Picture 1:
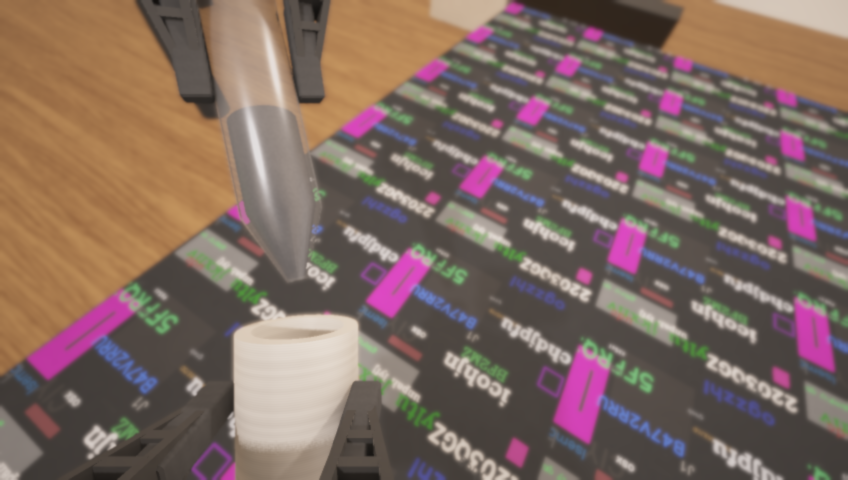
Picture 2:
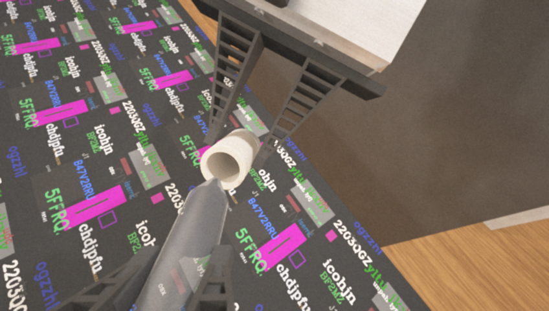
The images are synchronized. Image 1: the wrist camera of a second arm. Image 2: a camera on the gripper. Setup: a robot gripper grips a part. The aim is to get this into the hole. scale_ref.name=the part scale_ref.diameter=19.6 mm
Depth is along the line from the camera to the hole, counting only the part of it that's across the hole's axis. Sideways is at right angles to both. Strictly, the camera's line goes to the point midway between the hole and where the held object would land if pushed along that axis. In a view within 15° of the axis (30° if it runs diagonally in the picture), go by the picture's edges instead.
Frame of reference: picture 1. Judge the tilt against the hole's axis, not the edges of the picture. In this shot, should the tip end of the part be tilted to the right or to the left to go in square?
It should be tilted to the left.
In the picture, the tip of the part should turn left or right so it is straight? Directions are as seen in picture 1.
left
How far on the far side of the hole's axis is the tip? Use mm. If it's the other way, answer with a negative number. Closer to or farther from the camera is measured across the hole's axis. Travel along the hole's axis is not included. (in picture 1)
2.1
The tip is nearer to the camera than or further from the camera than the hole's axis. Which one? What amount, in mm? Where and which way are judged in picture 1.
further, 2.1 mm
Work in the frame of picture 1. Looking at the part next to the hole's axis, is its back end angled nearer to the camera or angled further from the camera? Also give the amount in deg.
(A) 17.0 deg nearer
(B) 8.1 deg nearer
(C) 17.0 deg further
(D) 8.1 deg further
D
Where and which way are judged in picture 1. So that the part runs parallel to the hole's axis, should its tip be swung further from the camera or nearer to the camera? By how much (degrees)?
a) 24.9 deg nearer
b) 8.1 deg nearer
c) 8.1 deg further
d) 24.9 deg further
c
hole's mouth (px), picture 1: (299, 327)
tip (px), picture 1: (297, 280)
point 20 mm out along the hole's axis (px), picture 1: (298, 245)
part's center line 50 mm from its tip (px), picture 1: (256, 92)
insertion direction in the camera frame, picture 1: [0.01, 1.00, 0.00]
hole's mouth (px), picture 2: (222, 168)
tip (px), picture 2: (215, 180)
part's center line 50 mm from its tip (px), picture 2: (186, 263)
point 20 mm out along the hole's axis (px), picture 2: (207, 184)
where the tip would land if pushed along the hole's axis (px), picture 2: (223, 171)
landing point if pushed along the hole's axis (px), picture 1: (297, 325)
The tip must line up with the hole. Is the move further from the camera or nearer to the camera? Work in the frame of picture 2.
nearer
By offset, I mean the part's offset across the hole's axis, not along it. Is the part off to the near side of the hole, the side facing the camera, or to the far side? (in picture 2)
far
